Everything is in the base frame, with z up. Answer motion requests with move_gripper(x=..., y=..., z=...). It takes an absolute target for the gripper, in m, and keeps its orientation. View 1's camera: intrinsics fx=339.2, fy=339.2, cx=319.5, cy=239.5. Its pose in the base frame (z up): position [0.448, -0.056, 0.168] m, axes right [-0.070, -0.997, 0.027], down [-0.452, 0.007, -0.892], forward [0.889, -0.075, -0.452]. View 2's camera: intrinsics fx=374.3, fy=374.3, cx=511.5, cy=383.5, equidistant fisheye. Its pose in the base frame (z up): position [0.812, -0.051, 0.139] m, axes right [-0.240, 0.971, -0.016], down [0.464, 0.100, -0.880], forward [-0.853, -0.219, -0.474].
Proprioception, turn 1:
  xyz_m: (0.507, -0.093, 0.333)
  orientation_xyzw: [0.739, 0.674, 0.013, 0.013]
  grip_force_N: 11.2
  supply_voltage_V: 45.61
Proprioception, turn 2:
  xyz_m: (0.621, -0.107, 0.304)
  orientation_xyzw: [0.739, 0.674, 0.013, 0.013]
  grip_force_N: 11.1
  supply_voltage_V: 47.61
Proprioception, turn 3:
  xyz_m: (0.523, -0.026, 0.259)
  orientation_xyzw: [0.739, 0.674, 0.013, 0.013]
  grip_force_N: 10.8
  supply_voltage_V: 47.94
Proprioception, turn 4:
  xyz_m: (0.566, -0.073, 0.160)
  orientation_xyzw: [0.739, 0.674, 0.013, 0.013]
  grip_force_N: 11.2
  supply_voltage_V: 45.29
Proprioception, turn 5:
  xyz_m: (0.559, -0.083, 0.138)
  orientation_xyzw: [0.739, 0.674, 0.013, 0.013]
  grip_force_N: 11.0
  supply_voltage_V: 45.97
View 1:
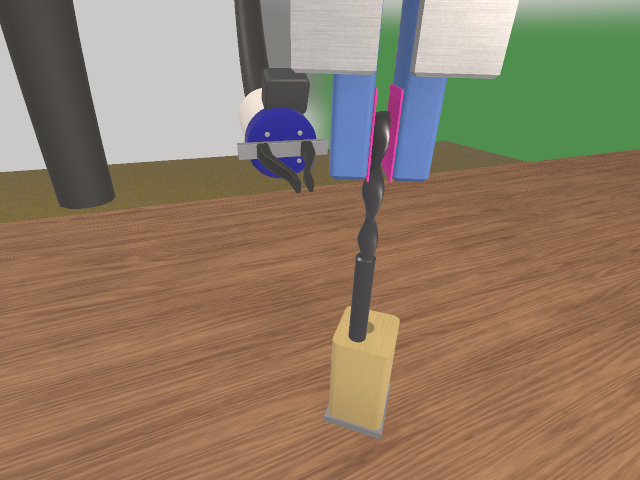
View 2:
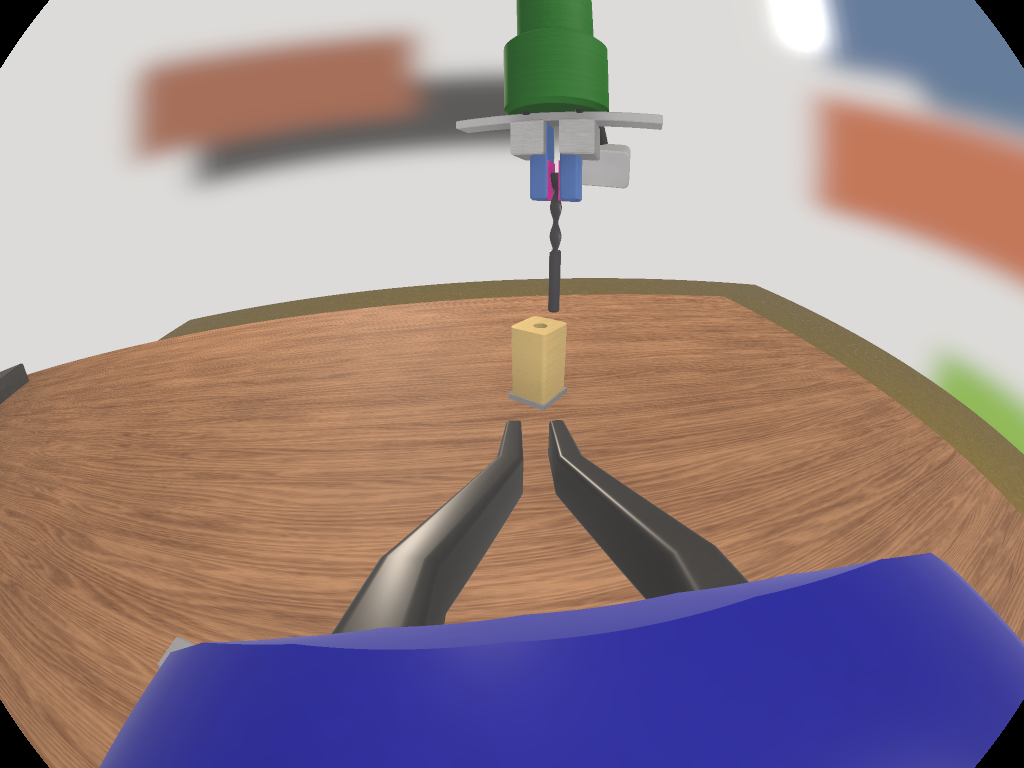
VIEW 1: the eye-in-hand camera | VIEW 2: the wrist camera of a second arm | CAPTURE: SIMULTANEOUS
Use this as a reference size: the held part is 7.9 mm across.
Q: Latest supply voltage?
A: 45.97 V
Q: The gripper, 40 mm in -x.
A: move_gripper(x=0.519, y=-0.083, z=0.138)
